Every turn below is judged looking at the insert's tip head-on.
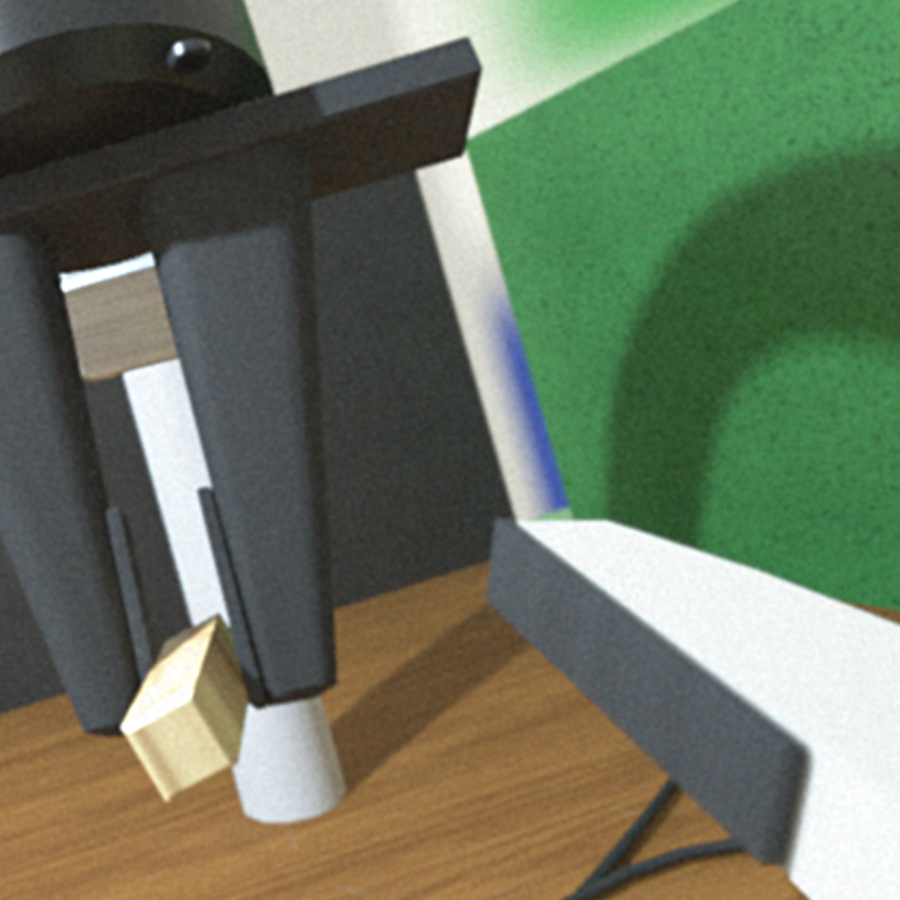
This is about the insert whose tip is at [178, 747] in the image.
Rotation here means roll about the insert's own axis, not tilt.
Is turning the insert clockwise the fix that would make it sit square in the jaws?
yes
